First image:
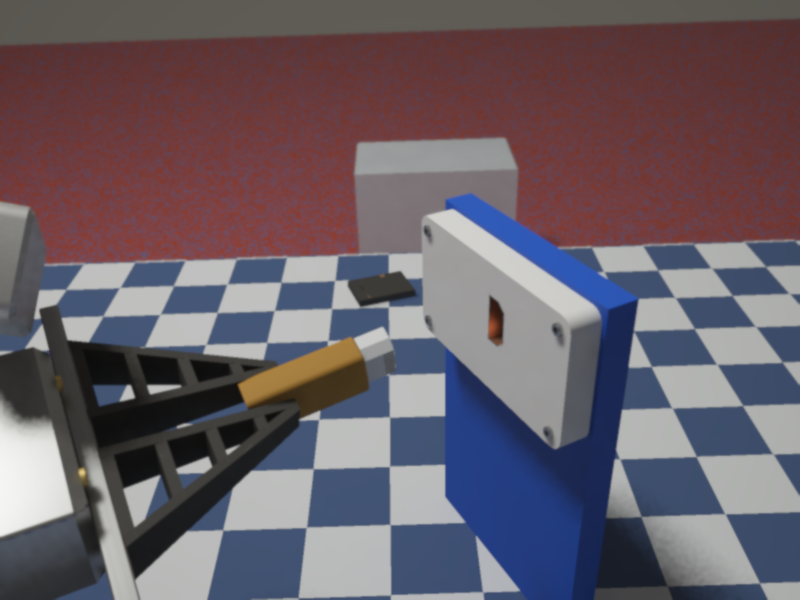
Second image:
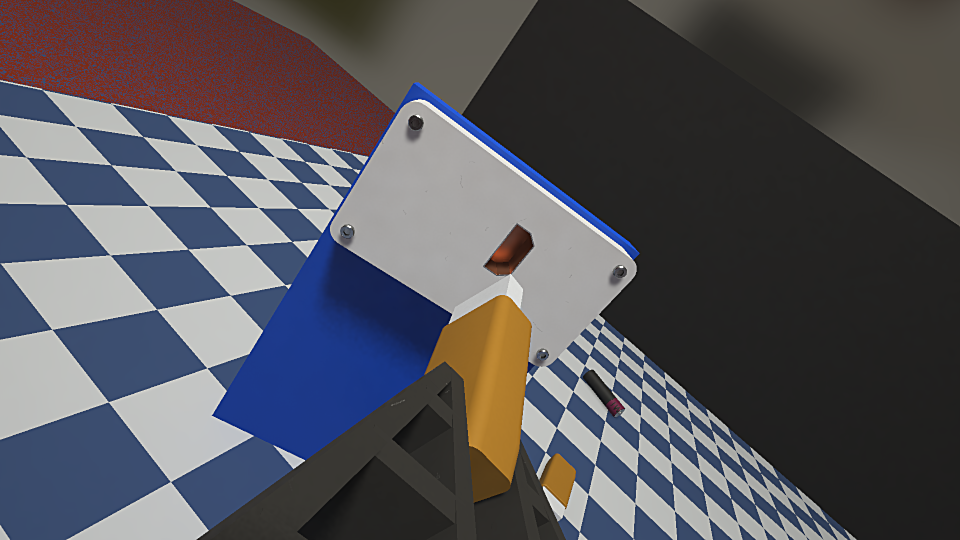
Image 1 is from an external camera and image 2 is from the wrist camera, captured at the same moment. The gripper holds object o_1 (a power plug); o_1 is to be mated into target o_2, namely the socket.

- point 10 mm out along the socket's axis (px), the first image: (471,331)

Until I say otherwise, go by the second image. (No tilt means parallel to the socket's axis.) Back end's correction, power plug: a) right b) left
a

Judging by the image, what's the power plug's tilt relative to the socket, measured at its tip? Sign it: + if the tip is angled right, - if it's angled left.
10°
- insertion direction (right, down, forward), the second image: [0.00, -0.41, 0.91]
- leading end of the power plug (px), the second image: (492,302)
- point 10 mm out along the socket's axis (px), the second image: (513,265)

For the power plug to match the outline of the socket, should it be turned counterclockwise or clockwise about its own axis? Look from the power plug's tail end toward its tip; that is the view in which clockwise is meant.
counterclockwise
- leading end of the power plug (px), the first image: (390,351)

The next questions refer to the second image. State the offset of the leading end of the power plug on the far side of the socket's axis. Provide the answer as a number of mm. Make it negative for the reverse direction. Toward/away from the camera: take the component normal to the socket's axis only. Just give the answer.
-3

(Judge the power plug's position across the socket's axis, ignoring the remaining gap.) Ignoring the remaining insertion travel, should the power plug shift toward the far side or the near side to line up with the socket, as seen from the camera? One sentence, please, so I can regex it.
It should shift toward the far side.
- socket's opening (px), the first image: (496,323)
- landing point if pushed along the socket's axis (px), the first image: (485,320)
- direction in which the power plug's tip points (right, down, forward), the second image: [0.17, -0.48, 0.86]

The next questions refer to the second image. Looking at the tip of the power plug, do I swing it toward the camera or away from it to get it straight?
Away

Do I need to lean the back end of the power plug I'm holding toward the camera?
Yes.

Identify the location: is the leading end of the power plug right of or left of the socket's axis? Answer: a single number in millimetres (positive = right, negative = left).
-7
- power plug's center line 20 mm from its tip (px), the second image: (479,354)
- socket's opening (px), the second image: (511,253)
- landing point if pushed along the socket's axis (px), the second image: (489,248)

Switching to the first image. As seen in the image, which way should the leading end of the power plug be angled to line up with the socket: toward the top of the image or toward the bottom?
bottom

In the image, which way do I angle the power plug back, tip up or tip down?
Tip down
